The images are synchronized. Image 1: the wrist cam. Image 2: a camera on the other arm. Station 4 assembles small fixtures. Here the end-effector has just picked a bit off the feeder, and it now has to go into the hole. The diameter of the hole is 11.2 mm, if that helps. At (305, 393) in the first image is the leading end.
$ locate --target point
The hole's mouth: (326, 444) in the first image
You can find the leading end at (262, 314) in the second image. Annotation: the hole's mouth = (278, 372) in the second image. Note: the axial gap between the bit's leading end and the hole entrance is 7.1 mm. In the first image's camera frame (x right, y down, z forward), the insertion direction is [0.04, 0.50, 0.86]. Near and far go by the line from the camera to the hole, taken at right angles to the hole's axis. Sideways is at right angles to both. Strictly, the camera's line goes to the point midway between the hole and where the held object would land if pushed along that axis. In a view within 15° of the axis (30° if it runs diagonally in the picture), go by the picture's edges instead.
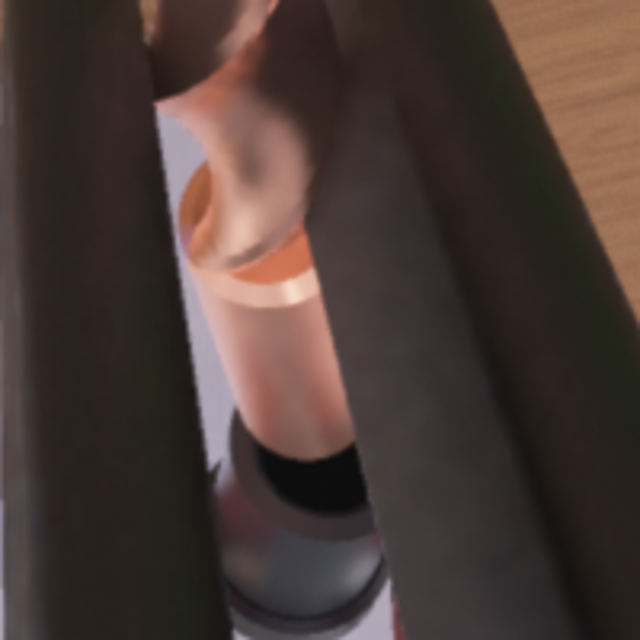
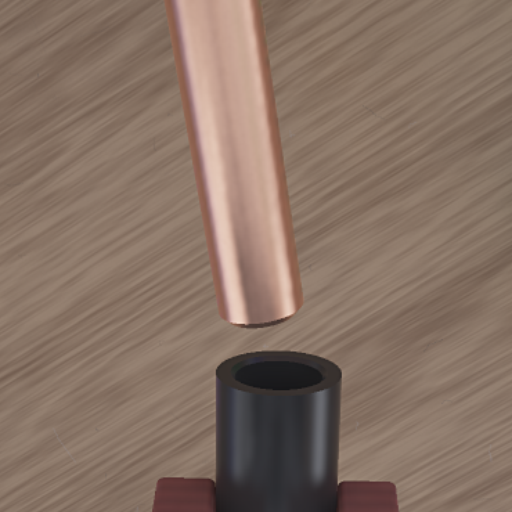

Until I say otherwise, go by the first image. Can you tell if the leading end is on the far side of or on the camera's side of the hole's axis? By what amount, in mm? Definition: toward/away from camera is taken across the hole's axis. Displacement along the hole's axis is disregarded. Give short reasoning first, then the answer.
The first image: leading end at (305, 393), hole at (326, 444)
The second image: leading end at (262, 314), hole at (278, 372)
Let g be the gap along the axis, d the offset away from the first image's camera, and s the offset to the right in the first image
s ≈ -2.8 mm
In the first image it looks 3.1 mm out along the axis: 0.31 g + 0.95 d + 0.02 s = 3.1
In the second image it looks 7.3 mm out along the axis: 0.93 g + 0.33 d - 0.13 s = 7.3
Solving: g = 7.1 mm, d = 1.0 mm
Answer: far side, 1.0 mm
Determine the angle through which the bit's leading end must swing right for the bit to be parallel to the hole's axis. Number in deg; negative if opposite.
-7
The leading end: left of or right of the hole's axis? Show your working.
Leading end at (305, 393), hole at (326, 444)
Gap along the axis ≈ 7.1 mm
Pushed straight in, it lands at (297, 420)
Its miss has a component of 34.9 px left
Scale that way ≈ 12.37 px/mm
Offset = 34.9 / 12.37 = 2.8 mm
Answer: left
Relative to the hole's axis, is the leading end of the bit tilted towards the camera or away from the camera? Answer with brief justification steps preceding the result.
Leading end at (305, 393)
50 mm back along its center line: (259, 191)
If it were straight, that would be at (390, 123)
The difference has a component of 102.0 px towards the camera
At about 15.3 px/mm, that's 102.0 / 15.3 = 6.7 mm
Its back end leans asin(6.7 / 50) = 8° that way, so its leading end points away from the camera
Answer: away
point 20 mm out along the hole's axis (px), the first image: (355, 363)
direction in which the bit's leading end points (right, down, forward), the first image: [0.20, 0.42, 0.88]
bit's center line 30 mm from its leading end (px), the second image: (225, 79)
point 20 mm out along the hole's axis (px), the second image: (282, 218)
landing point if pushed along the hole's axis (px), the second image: (261, 366)
